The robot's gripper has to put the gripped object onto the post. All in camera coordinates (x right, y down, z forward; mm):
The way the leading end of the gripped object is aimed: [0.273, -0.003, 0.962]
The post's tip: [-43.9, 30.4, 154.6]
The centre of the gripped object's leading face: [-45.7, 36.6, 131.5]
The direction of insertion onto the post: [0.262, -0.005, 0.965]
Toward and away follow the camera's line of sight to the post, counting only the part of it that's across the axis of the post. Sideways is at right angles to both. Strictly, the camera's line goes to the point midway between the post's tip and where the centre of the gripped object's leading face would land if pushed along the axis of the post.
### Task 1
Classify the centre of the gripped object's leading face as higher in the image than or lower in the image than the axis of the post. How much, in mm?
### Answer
Lower, 7.3 mm

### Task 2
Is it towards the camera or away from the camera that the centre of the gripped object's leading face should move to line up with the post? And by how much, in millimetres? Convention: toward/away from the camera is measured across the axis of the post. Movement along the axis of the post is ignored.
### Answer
Away, 1.7 mm

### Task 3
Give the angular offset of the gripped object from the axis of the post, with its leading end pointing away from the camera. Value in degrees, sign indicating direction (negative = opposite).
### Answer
-1

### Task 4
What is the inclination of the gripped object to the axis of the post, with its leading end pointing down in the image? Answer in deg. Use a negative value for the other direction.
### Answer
0
